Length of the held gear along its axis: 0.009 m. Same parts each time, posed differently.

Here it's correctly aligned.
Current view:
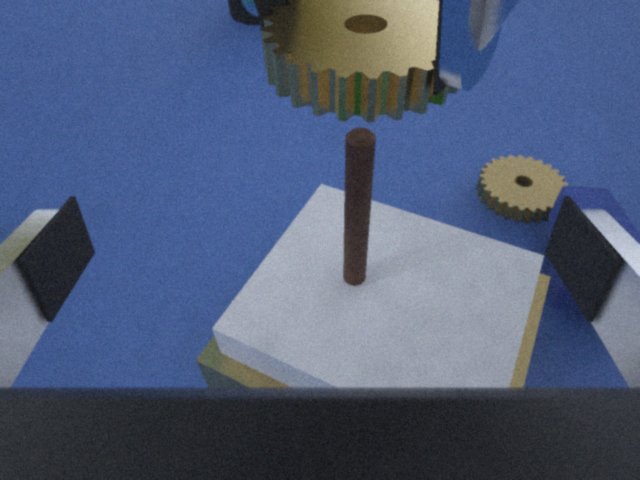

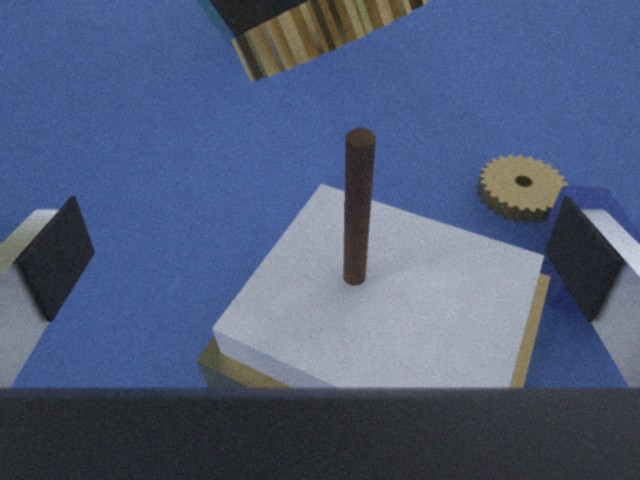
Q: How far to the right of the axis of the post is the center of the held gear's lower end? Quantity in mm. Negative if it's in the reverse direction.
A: -5.7
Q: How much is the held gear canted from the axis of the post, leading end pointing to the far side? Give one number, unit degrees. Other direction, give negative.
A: -21

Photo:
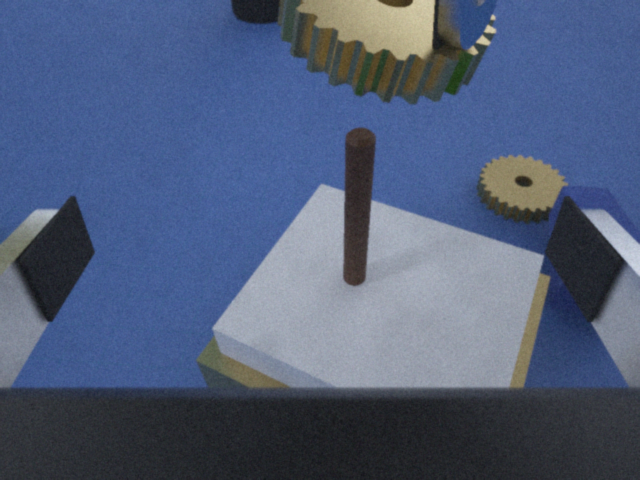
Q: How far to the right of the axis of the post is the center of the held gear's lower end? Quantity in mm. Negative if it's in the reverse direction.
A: 2.9
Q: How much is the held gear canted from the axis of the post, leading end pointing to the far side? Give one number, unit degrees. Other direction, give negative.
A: 5

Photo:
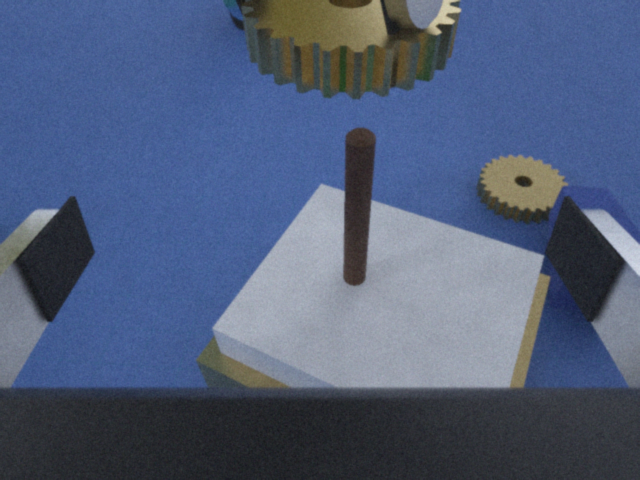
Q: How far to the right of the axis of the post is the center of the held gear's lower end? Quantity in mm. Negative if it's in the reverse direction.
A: -3.5
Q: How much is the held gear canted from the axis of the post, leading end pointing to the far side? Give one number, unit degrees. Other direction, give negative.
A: 0

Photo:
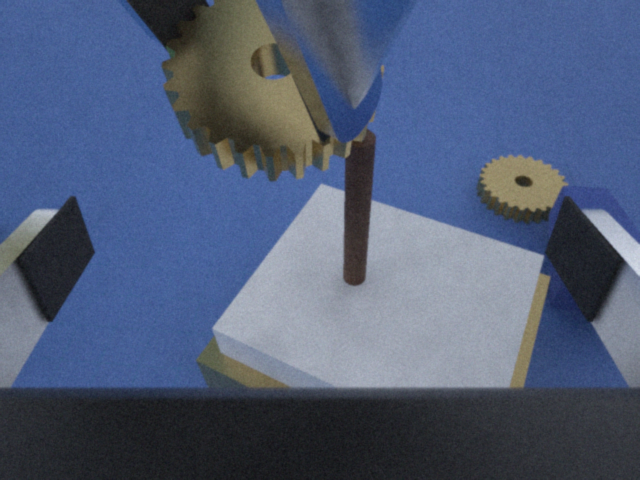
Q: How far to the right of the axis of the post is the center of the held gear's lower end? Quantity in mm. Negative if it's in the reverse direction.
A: -19.4
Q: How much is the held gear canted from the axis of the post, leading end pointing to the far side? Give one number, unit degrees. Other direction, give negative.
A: 20

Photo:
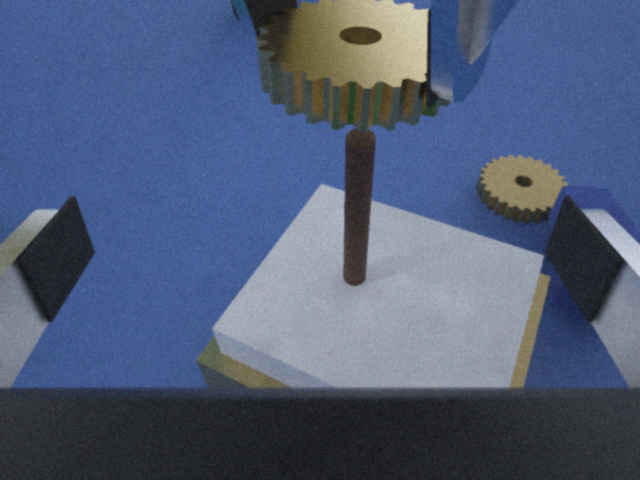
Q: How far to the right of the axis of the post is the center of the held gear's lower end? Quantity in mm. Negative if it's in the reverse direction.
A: -1.3
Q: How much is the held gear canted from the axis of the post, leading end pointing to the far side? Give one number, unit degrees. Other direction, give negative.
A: -2

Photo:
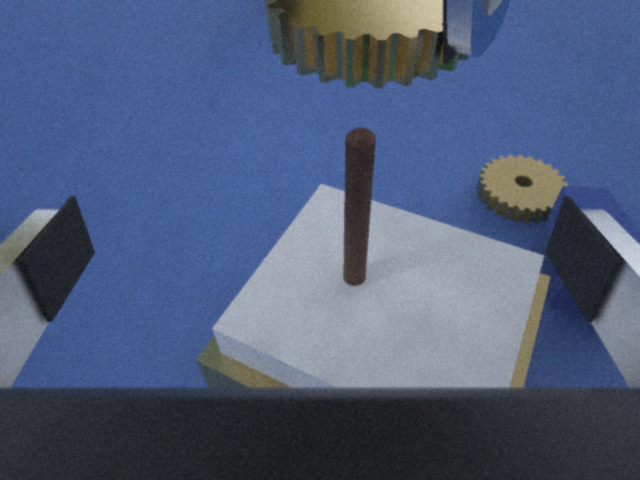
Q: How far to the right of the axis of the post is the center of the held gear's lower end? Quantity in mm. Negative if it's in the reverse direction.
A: 1.2
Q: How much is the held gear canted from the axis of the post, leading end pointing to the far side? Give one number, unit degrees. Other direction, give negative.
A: 0
